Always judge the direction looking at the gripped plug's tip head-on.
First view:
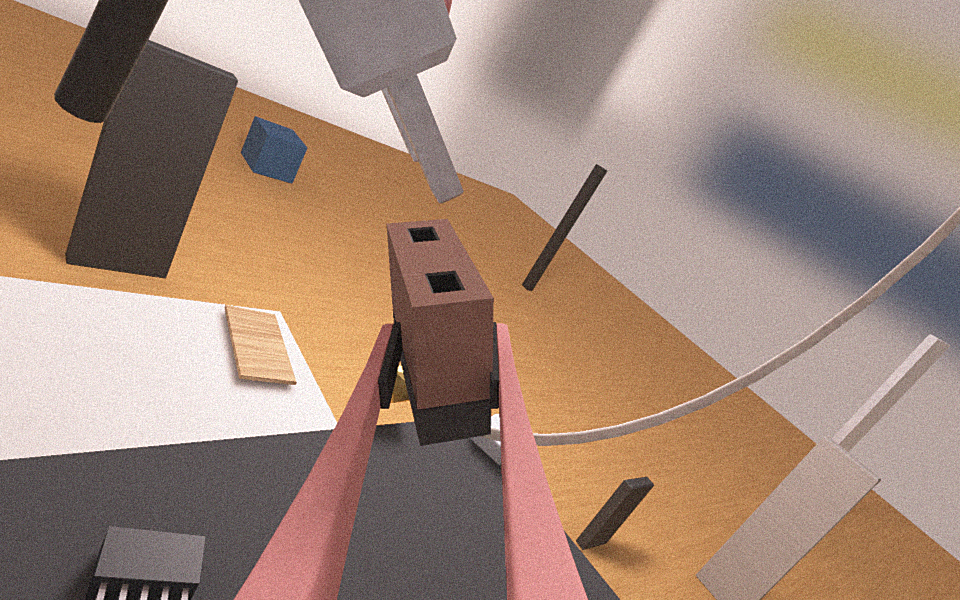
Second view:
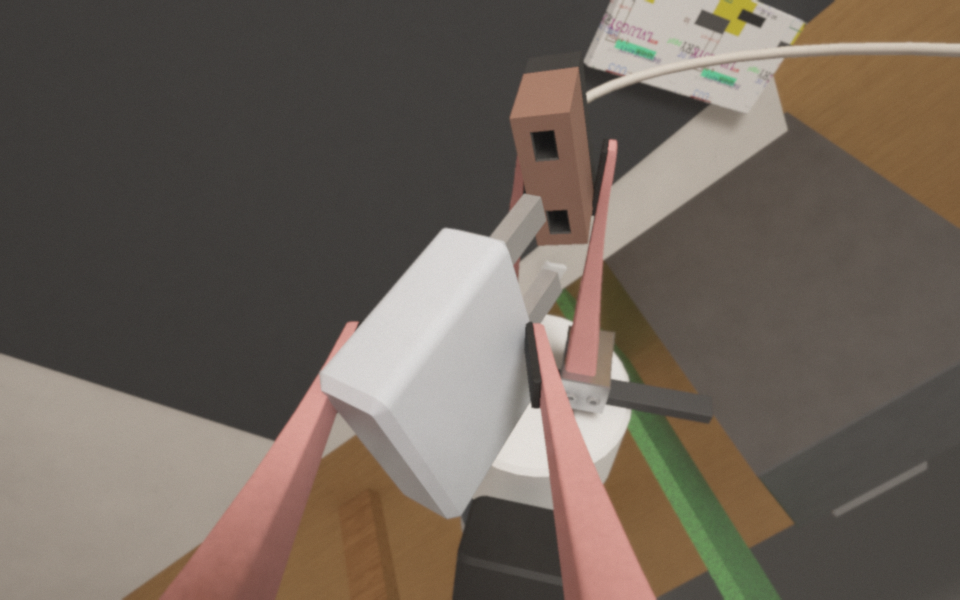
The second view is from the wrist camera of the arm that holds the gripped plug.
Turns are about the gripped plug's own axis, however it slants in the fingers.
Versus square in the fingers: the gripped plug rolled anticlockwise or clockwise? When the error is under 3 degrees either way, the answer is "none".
clockwise
